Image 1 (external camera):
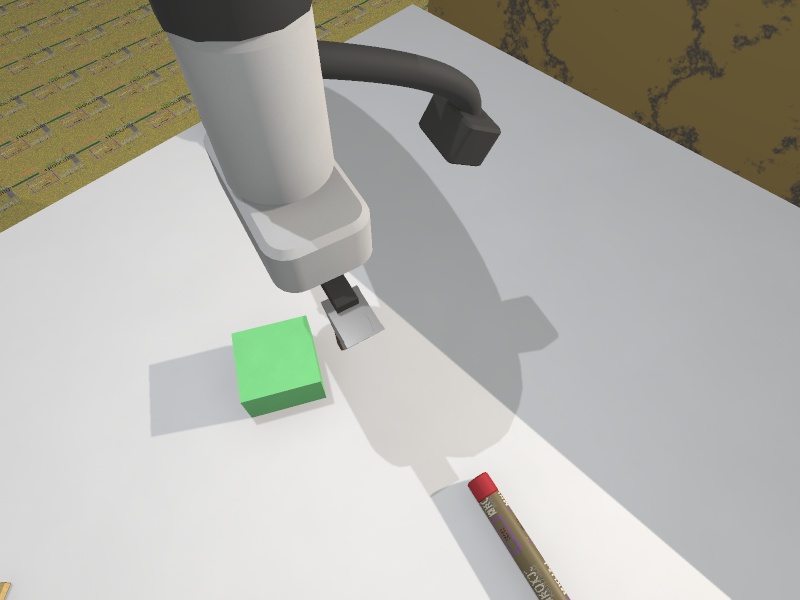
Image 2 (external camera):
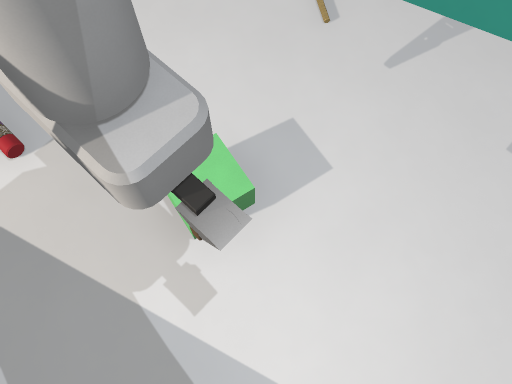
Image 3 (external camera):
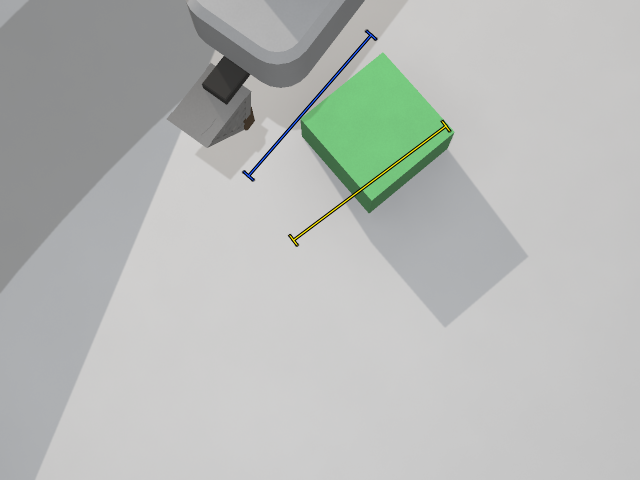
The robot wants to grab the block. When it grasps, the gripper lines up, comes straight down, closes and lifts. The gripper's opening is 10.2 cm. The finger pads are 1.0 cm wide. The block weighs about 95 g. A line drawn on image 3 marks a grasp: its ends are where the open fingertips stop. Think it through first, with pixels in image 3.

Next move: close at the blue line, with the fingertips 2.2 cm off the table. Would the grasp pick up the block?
Open fingertips: (248, 175) and (371, 35)
Way in: clear.
The fingers overlap it by 1.0 cm from their tips.
They meet a corner or a slope.
That's too steep for friction to hold.
Answer: No
